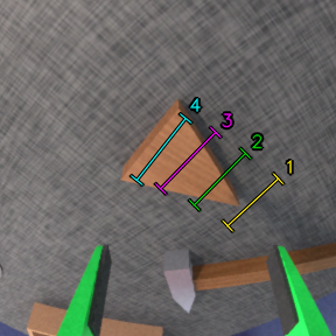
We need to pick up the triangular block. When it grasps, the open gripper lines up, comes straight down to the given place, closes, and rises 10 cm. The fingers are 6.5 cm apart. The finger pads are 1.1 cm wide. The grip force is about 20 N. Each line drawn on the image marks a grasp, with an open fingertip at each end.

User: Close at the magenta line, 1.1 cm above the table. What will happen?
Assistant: It's held firmly, and lifts cleanly.
